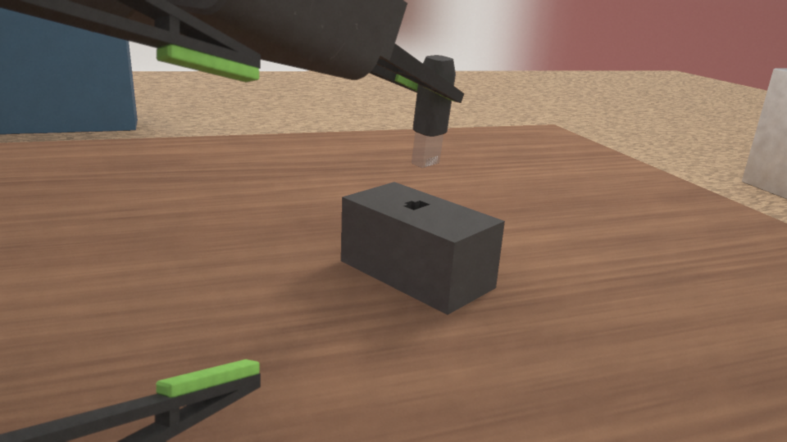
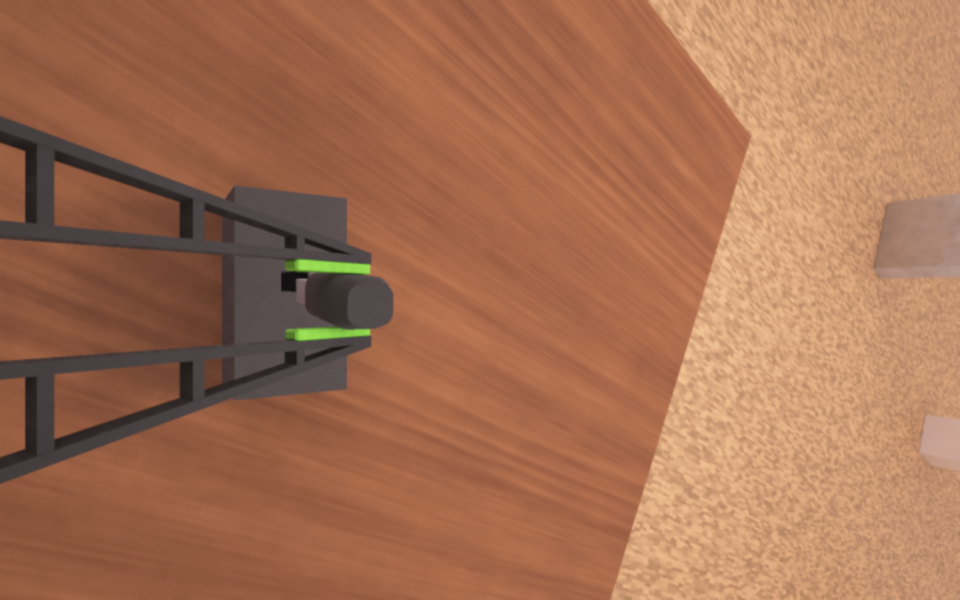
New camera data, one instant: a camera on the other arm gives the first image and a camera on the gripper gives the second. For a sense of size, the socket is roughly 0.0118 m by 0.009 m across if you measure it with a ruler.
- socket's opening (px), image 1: (416, 205)
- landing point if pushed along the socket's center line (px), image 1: (422, 207)
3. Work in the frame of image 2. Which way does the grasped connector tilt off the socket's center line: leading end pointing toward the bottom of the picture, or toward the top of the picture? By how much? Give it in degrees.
up, 5.0°
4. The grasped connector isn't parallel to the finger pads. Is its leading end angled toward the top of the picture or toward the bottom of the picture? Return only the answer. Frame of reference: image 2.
up
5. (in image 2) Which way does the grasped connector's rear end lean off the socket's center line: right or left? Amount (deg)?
left, 0.9°
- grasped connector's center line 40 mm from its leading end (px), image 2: (361, 302)
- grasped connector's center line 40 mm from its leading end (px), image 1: (437, 73)
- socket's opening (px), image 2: (299, 281)
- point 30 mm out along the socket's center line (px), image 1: (421, 141)
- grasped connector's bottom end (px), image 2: (316, 290)
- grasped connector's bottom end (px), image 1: (425, 163)
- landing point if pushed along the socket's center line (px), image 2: (299, 291)
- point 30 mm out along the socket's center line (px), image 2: (325, 278)
